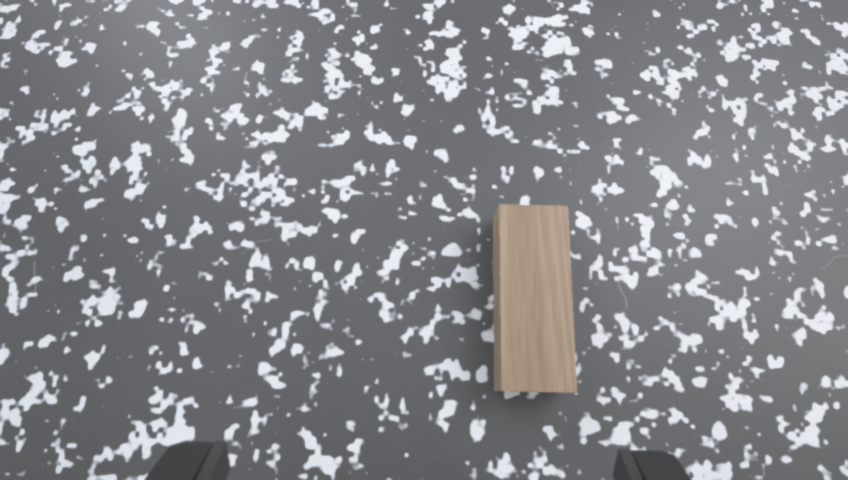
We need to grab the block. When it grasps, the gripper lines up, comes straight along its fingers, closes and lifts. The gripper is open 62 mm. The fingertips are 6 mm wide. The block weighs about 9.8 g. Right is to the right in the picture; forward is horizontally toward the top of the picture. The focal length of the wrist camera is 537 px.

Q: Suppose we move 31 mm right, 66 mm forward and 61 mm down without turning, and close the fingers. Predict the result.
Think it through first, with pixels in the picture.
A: Open fingertips: (422, 197) and (626, 201)
Their height above the table: 10 mm
Way in: clear.
The fingers overlap it by 9 mm from their tips.
Width at the pads: 19 mm
Once gripped, the pads press on it head-on.
Weight: about 9.8 g
Center of mass: (531, 298)
The pads can hold that.
Answer: It's held firmly, and lifts cleanly.

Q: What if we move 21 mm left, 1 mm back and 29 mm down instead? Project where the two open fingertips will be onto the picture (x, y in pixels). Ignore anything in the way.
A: (176, 441) and (468, 447)

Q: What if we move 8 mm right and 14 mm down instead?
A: (295, 445) and (629, 451)

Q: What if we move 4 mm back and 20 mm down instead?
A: (263, 462) and (580, 468)

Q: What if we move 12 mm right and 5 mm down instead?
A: (309, 450) and (673, 457)

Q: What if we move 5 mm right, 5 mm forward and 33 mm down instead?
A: (304, 413) and (582, 418)

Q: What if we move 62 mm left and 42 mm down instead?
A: (29, 433) and (290, 438)
